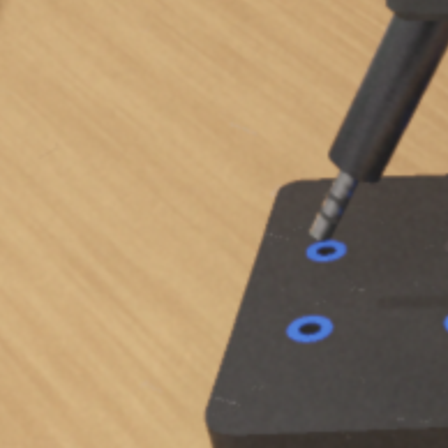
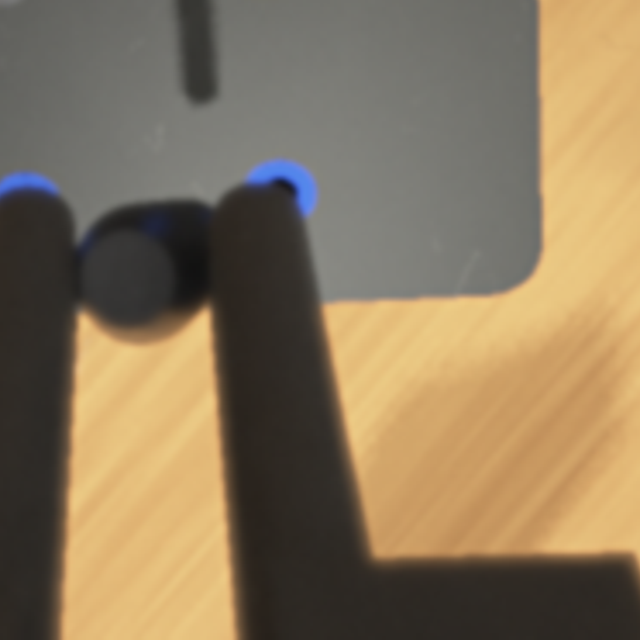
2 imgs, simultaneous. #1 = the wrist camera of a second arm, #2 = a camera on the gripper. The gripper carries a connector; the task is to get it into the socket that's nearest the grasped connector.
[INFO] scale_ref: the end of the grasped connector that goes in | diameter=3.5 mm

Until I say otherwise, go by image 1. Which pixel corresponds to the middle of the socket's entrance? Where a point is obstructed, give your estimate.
(309, 328)
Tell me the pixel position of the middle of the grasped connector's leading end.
(319, 237)
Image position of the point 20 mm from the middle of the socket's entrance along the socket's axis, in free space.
(291, 219)
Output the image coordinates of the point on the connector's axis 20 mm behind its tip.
(370, 132)
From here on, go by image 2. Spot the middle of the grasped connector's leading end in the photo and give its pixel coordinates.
(199, 246)
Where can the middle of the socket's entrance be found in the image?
(279, 193)
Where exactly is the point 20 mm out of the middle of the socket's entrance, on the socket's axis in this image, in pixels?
(282, 311)
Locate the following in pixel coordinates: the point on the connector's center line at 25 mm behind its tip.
(172, 259)
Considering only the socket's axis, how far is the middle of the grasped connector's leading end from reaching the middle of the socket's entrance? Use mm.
13 mm
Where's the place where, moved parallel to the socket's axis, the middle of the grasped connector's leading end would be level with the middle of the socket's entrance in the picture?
(203, 176)
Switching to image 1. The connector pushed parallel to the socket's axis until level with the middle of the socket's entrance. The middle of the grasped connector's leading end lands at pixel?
(328, 303)
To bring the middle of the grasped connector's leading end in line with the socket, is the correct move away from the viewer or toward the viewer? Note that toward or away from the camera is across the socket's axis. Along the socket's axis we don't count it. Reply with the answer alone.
toward
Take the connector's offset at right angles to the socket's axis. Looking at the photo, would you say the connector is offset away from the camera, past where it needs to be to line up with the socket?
Yes
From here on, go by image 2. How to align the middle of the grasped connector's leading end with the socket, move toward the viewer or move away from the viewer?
away
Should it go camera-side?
No.
